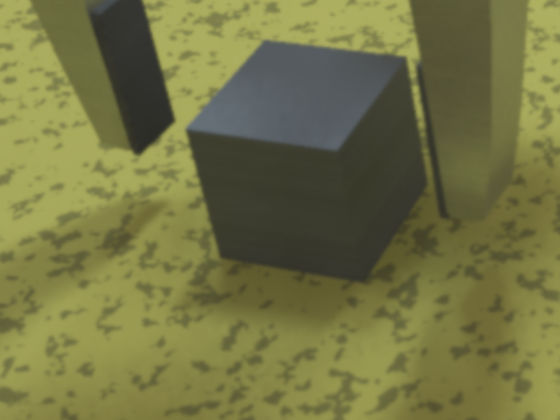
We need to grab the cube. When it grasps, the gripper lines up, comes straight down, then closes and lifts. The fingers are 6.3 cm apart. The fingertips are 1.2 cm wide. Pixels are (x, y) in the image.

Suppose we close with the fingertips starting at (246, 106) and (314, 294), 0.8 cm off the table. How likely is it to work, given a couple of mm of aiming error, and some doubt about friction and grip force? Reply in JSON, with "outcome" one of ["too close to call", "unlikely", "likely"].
{"outcome": "too close to call"}
